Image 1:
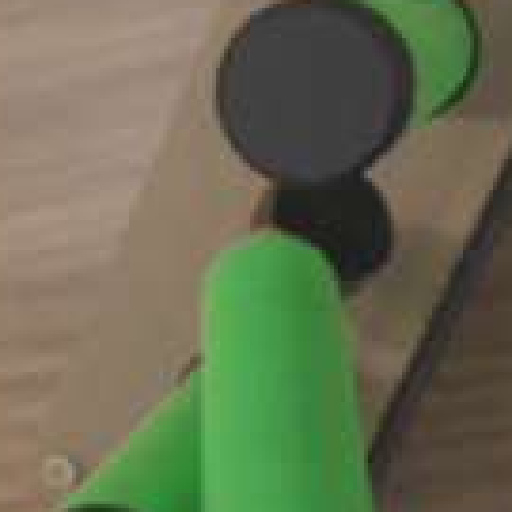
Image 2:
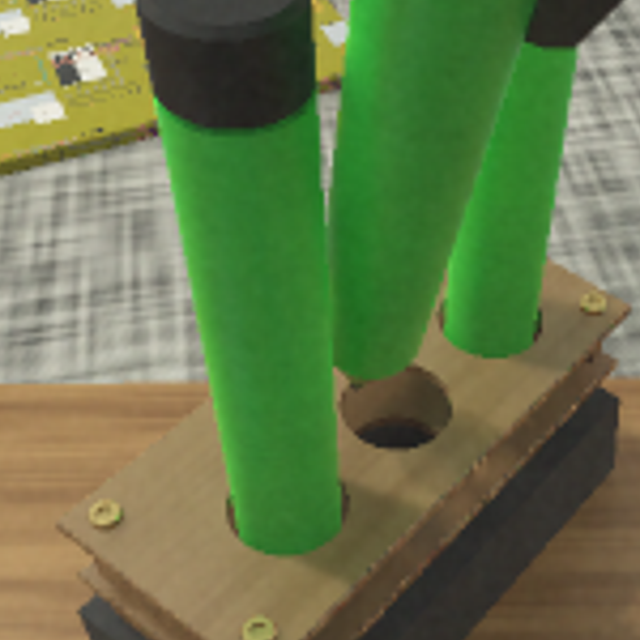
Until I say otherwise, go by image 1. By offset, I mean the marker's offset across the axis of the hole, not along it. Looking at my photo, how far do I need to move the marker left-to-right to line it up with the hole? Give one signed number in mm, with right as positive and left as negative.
+7.5 mm

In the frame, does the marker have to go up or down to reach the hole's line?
It has to go down in the frame.

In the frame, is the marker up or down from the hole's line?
It's up from the line in the frame.

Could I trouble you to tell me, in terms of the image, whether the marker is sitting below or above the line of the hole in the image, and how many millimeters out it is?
Above, 0.9 mm

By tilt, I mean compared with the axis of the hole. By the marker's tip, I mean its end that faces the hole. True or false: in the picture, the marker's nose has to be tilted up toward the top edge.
False

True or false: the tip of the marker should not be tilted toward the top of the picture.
True

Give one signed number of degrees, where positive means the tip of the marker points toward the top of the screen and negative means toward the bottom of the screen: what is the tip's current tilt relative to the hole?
15

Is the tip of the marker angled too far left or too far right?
Too far left

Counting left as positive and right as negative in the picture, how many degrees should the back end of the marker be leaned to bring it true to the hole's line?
11°
